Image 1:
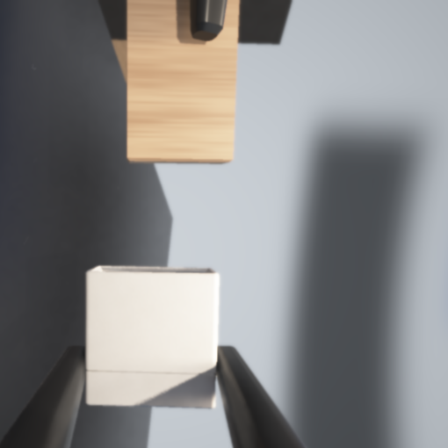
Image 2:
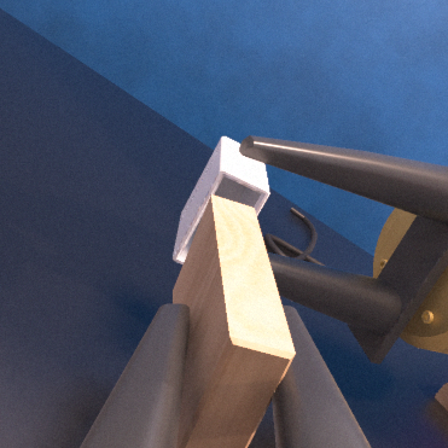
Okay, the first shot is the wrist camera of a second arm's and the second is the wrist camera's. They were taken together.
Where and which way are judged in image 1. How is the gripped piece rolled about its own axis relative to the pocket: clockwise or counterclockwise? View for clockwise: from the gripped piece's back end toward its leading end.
counterclockwise
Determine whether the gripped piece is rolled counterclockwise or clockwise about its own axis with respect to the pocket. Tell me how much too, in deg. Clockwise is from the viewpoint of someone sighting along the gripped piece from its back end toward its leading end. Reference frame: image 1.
6.5 degrees counterclockwise
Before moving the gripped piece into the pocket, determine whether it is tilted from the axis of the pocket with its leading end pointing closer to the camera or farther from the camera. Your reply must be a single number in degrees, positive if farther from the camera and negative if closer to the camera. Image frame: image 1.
5.6
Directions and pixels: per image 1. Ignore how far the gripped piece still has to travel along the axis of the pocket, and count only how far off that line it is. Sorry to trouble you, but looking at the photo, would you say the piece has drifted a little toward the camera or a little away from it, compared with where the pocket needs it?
away
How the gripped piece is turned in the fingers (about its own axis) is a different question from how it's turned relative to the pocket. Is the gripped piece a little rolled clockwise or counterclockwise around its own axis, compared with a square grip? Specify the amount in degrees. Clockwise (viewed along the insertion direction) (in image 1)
20.3 degrees clockwise
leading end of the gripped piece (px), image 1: (177, 162)
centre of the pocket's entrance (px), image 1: (152, 269)
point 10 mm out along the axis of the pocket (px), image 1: (153, 234)
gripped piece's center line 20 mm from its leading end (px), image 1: (179, 90)
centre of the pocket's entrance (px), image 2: (219, 227)
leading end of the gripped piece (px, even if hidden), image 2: (212, 248)
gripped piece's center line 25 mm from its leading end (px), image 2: (218, 305)
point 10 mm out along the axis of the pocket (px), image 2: (219, 241)
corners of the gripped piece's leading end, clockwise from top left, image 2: (212, 196), (249, 208), (211, 297), (176, 287)
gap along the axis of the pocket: 31.0 mm
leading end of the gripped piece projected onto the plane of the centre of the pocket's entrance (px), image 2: (215, 202)
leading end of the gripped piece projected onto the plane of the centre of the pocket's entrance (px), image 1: (176, 268)
